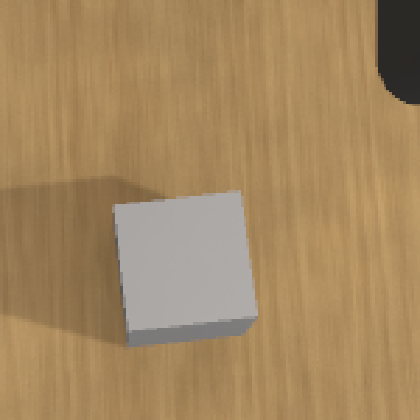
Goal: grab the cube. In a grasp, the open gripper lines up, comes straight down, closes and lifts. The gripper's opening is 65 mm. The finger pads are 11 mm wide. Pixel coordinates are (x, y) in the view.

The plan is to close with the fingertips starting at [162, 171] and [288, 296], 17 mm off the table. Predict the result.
It slips out as the fingers close.
